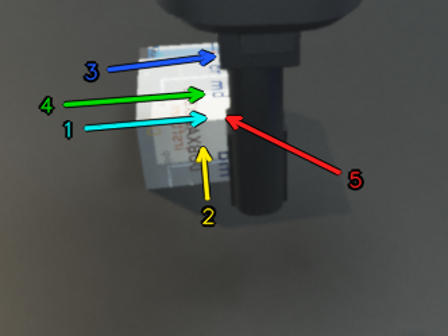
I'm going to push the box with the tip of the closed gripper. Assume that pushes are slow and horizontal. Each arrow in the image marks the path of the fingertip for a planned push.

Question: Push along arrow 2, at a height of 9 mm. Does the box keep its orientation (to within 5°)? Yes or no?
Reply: Yes
